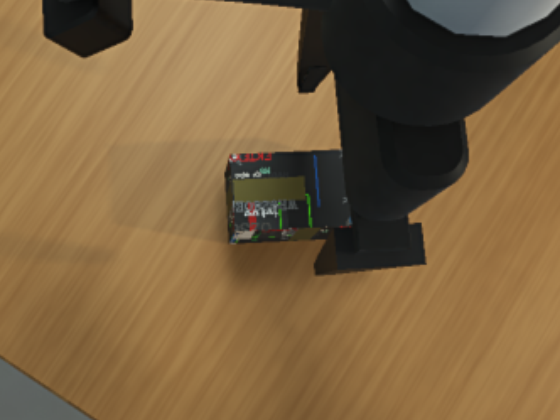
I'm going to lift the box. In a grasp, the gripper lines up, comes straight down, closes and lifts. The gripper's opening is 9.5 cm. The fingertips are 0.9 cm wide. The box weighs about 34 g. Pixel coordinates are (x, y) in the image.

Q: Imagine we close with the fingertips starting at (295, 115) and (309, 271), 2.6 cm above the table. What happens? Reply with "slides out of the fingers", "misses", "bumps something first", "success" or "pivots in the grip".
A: success
